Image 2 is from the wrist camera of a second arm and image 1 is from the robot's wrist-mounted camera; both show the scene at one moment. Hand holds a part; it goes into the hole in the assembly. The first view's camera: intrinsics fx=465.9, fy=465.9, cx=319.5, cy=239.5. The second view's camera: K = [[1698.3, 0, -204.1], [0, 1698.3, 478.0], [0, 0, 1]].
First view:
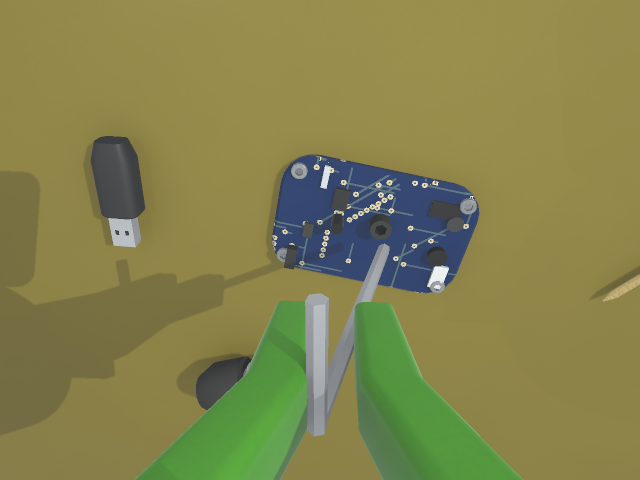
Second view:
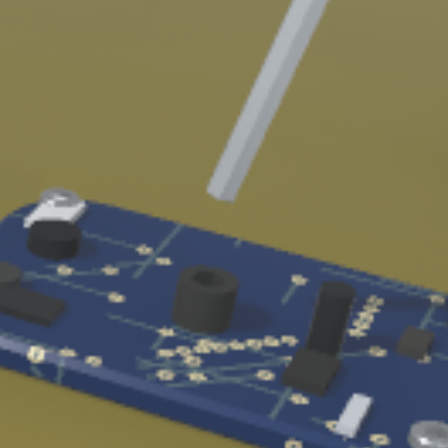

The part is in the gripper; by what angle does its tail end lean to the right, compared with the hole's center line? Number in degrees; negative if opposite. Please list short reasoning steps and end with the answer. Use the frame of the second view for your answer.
Tip at [220, 193]
20 mm back along its center line: [292, 39]
If it were straight, that would be at [254, 24]
The difference has a component of 39.6 px to the right
At about 9.49 px/mm, that's 39.6 / 9.49 = 4.2 mm
Its tail end leans asin(4.2 / 20) = 12° that way, so its tip points to the left
=> 12

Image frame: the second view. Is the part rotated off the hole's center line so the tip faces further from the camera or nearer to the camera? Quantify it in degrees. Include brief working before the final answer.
If it were straight, the part would be seen about 67° from end-on
It's seen about 63° from end-on
Its tail end leans 67 - 63 = 4° nearer to the camera, so its tip points further from the camera
=> 4 degrees further

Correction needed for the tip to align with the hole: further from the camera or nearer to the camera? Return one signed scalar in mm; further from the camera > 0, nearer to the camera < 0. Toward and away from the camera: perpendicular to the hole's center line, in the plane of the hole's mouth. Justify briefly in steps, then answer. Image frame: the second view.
The second view: tip at [220, 193], hole at [209, 279]
The first view: tip at [384, 248], hole at [380, 230]
Let g be the gap along the axis, d the offset away from the second view's camera, and s the offset to the right in the second view
s ≈ -0.7 mm
In the second view it looks 9.8 mm out along the axis: 0.9 g + 0.44 d = 9.8
In the first view it looks 5.8 mm out along the axis: 0.47 g + 0.88 d - 0.09 s = 5.8
Solving: g = 10.4 mm, d = 1.0 mm
=> -1.0

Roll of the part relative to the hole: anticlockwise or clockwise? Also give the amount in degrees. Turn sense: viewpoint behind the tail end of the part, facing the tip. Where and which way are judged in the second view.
11 degrees anticlockwise

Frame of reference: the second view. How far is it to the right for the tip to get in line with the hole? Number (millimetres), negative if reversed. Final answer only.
0.7

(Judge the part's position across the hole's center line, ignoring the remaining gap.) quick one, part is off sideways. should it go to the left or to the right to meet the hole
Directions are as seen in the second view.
to the right

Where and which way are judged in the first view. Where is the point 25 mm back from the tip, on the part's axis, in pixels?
[368, 288]

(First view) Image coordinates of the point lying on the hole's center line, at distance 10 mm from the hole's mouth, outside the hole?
[381, 245]

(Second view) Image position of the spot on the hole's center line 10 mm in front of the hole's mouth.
[225, 201]

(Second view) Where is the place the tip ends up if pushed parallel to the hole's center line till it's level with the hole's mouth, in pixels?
[203, 274]

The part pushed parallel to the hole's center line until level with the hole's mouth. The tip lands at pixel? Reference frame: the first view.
[382, 232]

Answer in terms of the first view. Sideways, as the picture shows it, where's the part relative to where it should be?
Too far right

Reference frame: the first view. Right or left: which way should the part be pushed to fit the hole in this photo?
It should be pushed to the left.
